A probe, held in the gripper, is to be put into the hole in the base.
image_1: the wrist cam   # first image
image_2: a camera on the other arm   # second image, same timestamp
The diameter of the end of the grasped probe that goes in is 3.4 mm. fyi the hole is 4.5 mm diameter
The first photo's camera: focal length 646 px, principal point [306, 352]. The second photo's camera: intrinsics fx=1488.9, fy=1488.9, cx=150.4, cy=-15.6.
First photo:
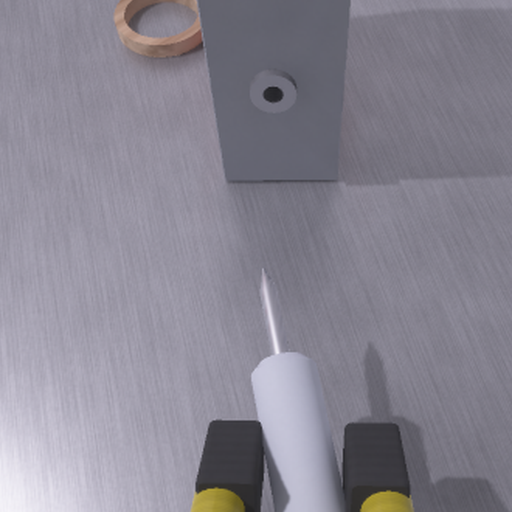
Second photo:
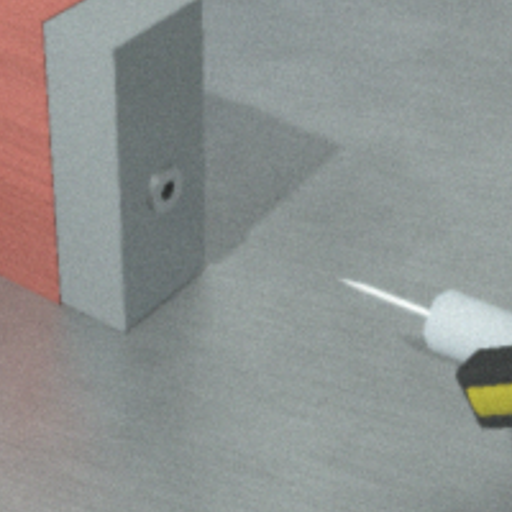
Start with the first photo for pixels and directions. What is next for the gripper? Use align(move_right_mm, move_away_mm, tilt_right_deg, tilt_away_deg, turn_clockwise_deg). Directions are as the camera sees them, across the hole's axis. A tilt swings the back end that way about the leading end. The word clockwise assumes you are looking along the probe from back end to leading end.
align(1.7, -2.1, -11, -7, 0)
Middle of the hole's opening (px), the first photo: [273, 94]
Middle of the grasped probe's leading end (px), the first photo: [263, 268]
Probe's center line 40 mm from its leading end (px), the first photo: [304, 473]
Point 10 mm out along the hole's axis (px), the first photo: [273, 128]
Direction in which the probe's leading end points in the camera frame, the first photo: [-0.19, -0.93, 0.32]
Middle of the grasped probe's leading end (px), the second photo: [339, 278]
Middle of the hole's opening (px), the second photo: [168, 190]
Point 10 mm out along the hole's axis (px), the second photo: [205, 206]
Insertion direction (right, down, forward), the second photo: [-0.78, -0.26, 0.57]
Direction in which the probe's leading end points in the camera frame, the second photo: [-0.88, -0.30, 0.38]
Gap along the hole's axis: 44.0 mm
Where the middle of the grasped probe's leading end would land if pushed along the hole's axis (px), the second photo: [163, 202]
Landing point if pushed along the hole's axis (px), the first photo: [265, 102]
